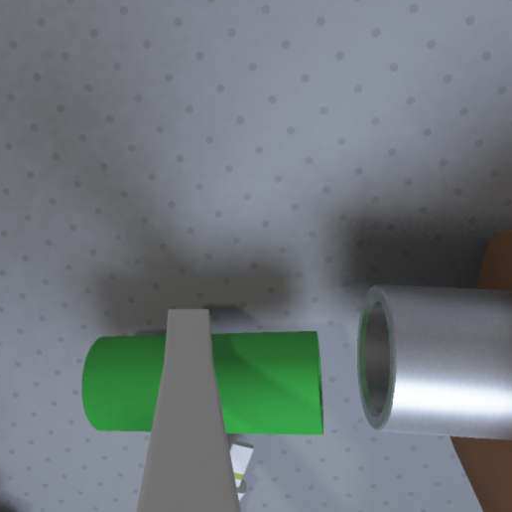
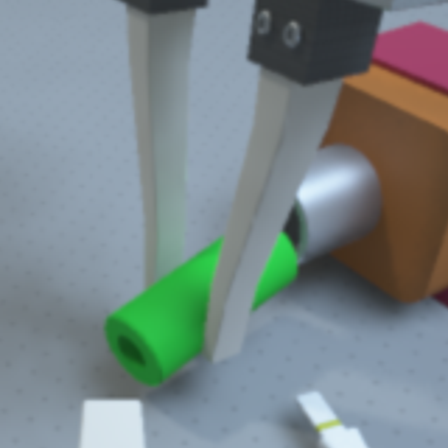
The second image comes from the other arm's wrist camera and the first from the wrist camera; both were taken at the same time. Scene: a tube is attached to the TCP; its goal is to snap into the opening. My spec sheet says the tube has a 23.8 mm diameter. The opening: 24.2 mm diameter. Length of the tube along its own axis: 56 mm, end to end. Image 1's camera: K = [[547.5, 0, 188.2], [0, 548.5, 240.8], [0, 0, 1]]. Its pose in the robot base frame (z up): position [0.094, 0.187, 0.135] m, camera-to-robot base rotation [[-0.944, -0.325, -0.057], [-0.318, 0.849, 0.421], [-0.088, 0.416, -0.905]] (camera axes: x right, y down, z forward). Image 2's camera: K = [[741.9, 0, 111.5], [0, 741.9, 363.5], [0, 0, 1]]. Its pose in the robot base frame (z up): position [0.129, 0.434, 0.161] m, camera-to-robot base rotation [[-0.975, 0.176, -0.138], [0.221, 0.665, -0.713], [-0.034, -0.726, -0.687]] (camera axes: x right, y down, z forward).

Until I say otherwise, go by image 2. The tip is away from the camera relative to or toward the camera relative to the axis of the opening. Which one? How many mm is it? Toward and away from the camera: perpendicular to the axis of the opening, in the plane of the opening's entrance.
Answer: Toward, 6 mm
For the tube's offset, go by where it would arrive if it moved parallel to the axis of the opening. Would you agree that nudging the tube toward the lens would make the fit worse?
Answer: Yes
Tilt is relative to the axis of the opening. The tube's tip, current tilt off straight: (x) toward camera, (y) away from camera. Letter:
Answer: y
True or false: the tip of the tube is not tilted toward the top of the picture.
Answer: False
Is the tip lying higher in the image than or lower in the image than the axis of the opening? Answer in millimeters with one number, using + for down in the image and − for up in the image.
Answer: 8
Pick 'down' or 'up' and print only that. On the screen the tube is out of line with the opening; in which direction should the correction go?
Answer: up
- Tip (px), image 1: [320, 381]
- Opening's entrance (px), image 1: [373, 355]
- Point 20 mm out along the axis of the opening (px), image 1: [283, 350]
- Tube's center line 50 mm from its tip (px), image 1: [122, 382]
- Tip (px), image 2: [266, 252]
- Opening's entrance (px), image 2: [272, 221]
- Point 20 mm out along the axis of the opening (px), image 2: [221, 241]
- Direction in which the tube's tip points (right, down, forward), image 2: [0.74, -0.55, 0.38]
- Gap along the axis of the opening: 10 mm
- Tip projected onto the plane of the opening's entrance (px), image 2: [292, 241]
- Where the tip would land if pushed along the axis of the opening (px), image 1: [364, 384]
